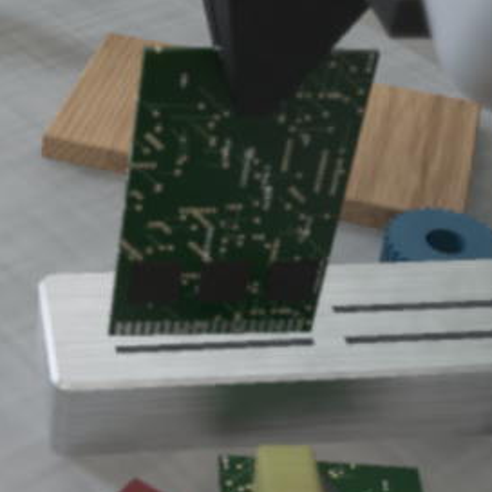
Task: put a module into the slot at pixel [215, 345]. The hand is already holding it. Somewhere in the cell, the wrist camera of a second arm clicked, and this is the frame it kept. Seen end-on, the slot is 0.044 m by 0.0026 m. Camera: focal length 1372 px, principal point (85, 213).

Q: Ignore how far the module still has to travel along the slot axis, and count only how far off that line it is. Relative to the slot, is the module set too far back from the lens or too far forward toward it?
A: Too far forward toward the lens, 9.2 mm.
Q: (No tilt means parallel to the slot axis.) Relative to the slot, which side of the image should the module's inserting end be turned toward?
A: Right
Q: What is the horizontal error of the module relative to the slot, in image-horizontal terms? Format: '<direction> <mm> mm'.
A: left 1.6 mm
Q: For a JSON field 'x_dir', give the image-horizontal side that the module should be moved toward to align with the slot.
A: right
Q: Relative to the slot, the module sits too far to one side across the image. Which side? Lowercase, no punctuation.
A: left
